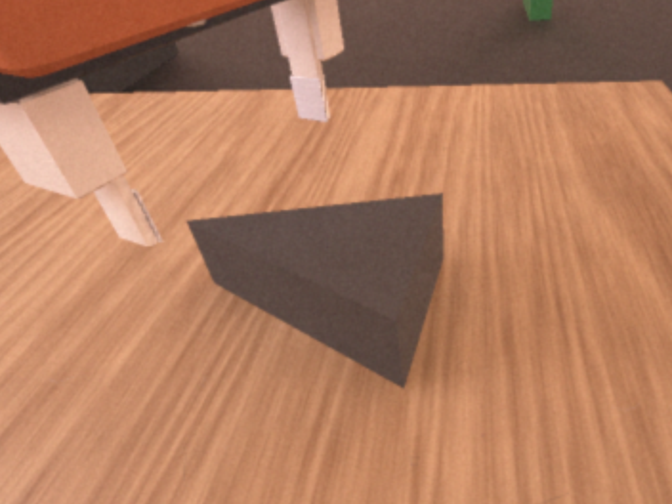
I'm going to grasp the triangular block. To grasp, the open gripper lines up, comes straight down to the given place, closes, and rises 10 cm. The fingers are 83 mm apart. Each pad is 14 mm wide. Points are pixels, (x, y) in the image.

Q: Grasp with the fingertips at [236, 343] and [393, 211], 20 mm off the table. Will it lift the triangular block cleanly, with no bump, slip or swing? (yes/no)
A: yes
